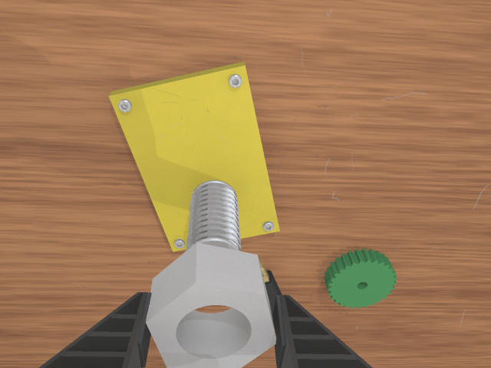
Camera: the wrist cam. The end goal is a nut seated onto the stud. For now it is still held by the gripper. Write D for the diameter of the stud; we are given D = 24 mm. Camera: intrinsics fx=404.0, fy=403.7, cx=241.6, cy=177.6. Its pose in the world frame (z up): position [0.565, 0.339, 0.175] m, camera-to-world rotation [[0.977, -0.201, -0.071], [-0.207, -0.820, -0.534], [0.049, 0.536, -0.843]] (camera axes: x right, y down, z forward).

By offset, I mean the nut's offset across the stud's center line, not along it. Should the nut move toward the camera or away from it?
away

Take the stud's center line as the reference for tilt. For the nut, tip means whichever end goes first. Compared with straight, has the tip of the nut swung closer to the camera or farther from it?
farther

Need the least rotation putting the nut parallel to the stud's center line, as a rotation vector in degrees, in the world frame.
[4, -3, 0]

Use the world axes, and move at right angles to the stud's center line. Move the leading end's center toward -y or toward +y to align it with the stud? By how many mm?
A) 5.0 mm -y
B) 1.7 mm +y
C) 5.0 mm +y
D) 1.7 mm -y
A

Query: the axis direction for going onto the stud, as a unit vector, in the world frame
[0.00, 0.00, -1.00]

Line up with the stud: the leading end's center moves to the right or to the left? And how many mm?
right, 0.3 mm

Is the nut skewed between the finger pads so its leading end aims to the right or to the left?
left
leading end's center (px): (212, 288)
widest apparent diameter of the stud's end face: 52 px
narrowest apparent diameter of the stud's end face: 38 px
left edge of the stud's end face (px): (187, 260)
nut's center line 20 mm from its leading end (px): (214, 332)
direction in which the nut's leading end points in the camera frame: [-0.09, -0.46, 0.88]
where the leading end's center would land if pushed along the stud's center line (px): (213, 251)
